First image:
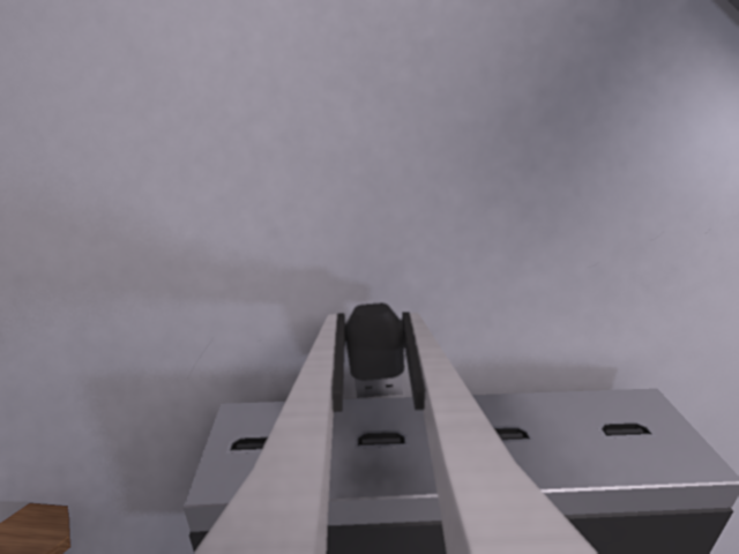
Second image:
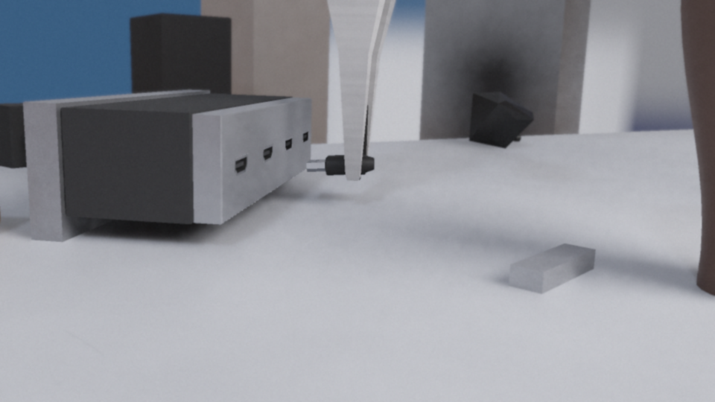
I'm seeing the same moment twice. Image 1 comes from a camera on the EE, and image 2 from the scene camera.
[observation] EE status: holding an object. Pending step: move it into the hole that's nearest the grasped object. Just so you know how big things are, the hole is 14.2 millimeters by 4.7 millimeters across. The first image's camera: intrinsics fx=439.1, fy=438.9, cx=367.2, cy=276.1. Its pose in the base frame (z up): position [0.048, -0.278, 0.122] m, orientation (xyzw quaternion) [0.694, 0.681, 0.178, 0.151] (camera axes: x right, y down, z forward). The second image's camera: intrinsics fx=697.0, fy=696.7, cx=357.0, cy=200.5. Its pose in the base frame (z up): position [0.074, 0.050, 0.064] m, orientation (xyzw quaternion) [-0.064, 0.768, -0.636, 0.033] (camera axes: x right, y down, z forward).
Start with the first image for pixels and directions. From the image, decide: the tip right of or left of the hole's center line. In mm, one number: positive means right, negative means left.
-0.6

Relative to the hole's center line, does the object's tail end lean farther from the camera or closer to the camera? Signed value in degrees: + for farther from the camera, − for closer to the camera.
-5

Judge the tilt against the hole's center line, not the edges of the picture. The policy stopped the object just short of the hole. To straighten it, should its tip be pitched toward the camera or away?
Its tip should be pitched toward the camera.

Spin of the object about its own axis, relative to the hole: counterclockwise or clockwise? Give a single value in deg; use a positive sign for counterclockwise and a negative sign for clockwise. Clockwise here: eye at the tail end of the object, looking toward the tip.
-1

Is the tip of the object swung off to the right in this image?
Yes.

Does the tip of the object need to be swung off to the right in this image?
No.

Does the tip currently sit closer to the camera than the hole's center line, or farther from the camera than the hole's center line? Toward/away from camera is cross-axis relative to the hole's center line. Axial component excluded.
Farther

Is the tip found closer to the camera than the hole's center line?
No
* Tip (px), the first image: (379, 391)
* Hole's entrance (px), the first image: (381, 438)
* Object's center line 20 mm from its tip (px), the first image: (374, 341)
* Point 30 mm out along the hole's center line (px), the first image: (381, 357)
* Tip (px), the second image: (308, 166)
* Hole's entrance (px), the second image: (288, 144)
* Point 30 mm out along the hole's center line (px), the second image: (351, 147)
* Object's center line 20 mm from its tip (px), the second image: (350, 164)
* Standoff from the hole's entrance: 9.5 mm
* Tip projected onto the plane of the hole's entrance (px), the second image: (288, 165)
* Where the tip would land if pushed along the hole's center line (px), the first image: (379, 414)

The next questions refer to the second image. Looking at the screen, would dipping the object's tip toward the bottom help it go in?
No

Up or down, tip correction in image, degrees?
Up 5°

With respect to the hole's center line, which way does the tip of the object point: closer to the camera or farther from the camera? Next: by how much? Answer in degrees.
4 degrees closer

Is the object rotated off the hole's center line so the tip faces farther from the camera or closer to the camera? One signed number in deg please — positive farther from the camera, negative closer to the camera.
-4
